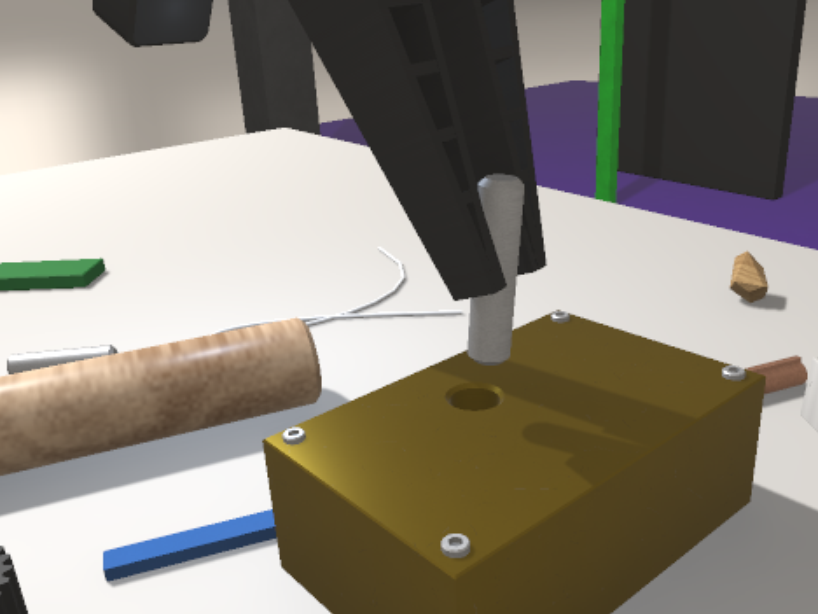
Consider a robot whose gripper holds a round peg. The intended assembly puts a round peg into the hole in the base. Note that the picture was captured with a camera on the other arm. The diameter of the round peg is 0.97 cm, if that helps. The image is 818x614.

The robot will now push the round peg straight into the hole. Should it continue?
No. Tilt the round peg's rear end 5° left, pivoting on its leading end. Move the round peg 3.4 mm left and 10.7 mm to the far side. Then push it straight in.

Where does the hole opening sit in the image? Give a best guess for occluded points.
(474, 396)

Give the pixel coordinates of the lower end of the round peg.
(488, 359)

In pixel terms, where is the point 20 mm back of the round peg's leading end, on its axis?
(494, 276)

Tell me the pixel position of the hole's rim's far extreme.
(474, 384)

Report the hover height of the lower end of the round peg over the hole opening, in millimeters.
15.3

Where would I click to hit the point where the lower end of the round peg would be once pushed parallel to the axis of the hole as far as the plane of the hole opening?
(489, 417)
